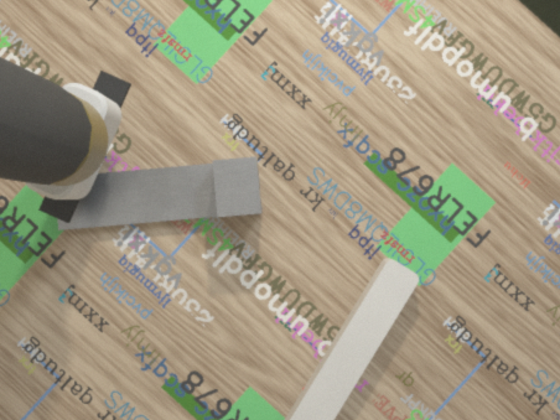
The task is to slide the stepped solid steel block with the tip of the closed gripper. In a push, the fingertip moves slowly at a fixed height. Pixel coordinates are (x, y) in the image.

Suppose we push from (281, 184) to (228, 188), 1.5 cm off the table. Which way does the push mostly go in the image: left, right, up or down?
left

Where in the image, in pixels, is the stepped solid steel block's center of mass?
(191, 191)

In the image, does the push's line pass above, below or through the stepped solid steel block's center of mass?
Through it

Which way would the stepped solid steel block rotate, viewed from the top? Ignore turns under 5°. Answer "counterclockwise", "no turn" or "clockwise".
no turn
